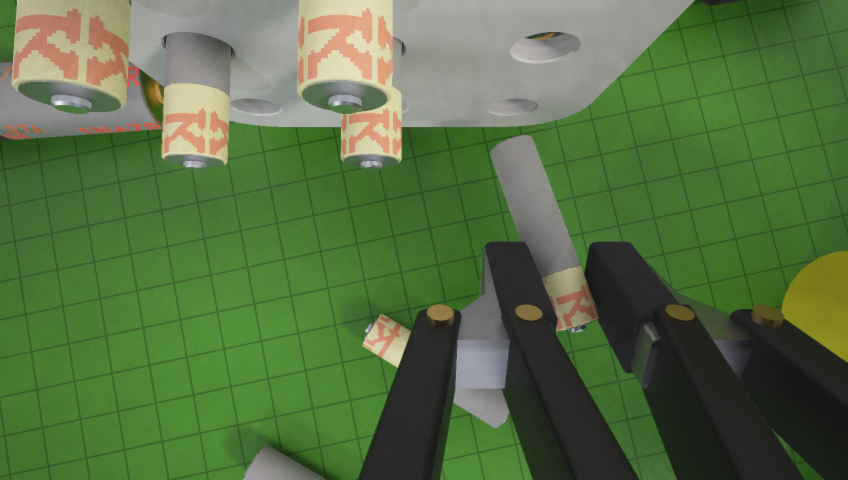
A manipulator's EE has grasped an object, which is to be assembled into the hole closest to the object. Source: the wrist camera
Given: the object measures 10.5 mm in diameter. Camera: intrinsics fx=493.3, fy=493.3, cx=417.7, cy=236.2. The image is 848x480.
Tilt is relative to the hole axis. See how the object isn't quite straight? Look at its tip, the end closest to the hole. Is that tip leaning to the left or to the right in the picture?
Left
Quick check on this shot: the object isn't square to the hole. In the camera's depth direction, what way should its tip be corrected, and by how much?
Toward the camera, 4.2°
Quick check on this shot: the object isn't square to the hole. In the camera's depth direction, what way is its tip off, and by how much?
Away from the camera, 4.2°
